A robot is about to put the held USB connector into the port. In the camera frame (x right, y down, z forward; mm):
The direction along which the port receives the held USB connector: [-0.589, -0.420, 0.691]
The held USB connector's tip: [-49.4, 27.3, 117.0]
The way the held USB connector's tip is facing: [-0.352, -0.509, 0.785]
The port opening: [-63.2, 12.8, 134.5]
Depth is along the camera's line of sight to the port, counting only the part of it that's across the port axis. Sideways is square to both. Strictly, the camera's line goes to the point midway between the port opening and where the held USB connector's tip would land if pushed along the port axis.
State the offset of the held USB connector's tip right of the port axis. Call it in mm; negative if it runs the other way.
-3

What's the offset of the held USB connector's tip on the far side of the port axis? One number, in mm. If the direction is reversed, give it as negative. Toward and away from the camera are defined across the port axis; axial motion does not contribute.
3

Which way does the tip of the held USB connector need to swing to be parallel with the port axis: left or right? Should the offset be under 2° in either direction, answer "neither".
Left
